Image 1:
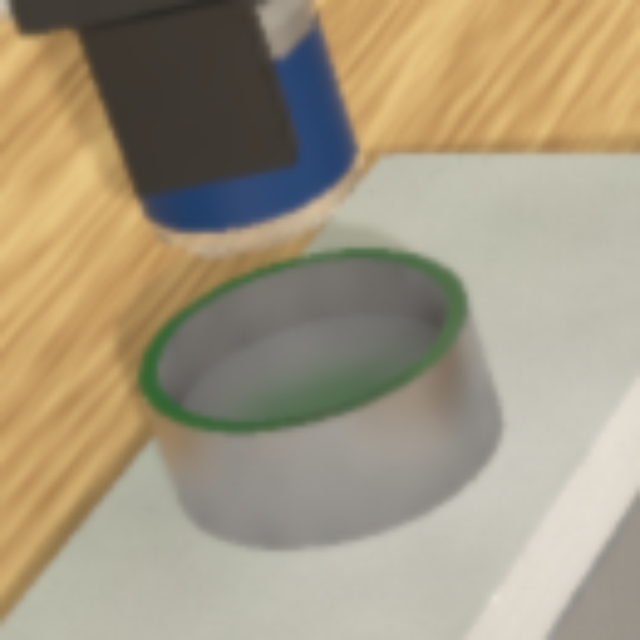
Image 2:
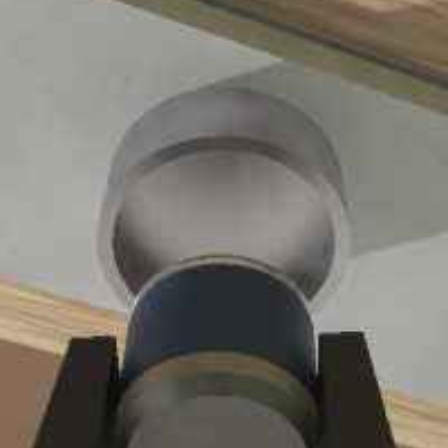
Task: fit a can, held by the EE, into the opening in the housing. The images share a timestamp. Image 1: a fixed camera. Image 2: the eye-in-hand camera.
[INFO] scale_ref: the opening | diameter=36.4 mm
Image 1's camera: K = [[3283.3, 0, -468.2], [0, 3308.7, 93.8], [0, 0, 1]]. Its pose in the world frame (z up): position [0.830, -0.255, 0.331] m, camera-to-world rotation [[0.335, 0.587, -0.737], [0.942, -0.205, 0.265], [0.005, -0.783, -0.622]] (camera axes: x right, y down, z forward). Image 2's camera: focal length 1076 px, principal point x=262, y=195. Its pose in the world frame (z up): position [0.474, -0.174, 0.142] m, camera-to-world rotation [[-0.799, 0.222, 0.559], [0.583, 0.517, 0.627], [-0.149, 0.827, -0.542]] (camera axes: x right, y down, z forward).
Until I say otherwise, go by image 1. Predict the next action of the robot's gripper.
It's lined up and straight, so push it straight in.

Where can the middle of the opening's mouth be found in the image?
x=300, y=337

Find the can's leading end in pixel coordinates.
x=257, y=205

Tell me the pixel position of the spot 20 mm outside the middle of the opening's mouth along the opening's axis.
x=255, y=199

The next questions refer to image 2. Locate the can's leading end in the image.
x=221, y=320

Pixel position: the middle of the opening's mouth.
x=224, y=247

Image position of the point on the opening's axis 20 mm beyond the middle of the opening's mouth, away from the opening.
x=221, y=324

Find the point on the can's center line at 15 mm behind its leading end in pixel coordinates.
x=219, y=389

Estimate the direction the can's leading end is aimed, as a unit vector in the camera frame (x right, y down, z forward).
[-0.01, -0.53, 0.85]

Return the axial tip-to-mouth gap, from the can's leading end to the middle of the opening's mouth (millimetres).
19

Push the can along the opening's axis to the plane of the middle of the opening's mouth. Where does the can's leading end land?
x=224, y=247

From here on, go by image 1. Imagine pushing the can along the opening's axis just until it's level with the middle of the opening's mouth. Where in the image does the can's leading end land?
x=300, y=337
